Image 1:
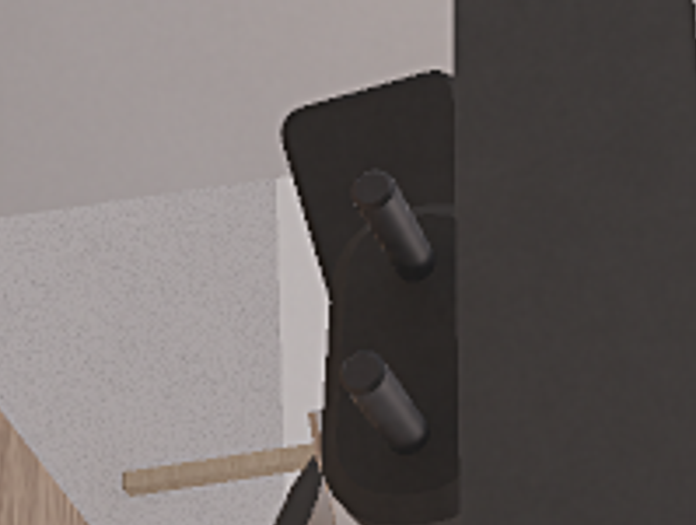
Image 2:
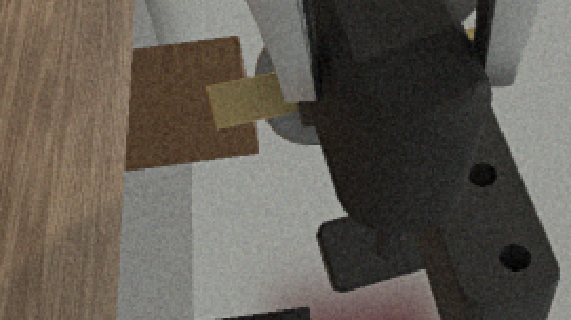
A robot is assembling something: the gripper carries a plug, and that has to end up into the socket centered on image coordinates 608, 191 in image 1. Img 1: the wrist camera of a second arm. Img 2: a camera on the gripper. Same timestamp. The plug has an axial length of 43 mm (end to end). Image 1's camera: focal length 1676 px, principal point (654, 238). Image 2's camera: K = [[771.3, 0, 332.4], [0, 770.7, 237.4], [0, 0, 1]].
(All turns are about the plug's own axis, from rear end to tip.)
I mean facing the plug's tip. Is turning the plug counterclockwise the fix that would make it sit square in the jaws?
Yes

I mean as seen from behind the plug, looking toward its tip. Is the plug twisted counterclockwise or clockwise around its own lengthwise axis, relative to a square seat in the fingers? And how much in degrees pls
Counterclockwise, 14 degrees

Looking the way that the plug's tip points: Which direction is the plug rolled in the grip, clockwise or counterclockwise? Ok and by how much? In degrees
Counterclockwise, 14 degrees

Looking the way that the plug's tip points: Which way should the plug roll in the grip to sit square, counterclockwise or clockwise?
Clockwise

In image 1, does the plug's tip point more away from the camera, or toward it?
Toward
